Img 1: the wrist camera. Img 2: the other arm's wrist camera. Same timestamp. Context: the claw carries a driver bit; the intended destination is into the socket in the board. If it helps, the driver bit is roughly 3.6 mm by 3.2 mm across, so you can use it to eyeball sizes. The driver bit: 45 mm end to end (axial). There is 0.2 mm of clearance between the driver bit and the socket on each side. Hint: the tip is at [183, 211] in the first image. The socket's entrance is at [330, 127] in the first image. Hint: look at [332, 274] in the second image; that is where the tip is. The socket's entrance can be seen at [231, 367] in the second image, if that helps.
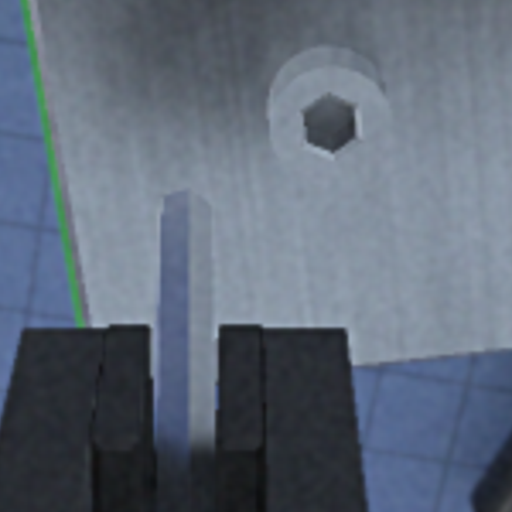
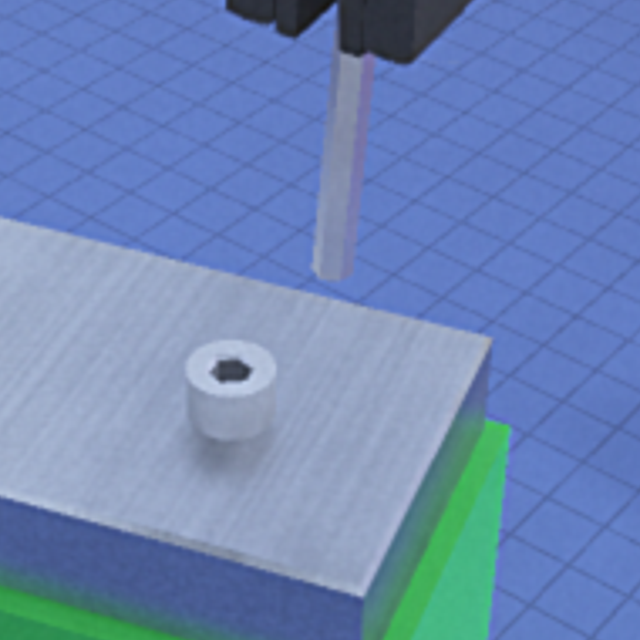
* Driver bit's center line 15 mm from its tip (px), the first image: [183, 346]
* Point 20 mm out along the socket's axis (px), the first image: [344, 228]
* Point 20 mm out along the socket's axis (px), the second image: [228, 189]
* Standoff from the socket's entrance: 13.6 mm
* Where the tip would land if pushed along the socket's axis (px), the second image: [328, 392]
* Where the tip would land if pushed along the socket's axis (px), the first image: [188, 144]
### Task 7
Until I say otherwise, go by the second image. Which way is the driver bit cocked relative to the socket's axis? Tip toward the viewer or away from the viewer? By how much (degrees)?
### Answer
10.1° toward
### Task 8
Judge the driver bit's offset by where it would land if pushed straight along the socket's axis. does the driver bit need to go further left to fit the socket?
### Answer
yes
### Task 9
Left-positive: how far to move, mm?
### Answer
9.1 mm
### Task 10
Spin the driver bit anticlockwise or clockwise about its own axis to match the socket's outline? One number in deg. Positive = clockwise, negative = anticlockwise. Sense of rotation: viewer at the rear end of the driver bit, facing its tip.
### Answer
-18.1
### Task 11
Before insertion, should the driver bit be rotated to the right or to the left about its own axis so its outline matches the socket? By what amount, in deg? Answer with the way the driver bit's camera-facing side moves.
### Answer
18.1° right
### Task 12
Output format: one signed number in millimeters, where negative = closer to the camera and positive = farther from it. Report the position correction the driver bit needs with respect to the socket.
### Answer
3.6
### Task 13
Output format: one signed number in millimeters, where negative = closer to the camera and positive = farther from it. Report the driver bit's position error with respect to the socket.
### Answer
-3.6
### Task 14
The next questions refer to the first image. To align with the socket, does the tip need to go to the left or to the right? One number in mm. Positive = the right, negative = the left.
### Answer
9.8
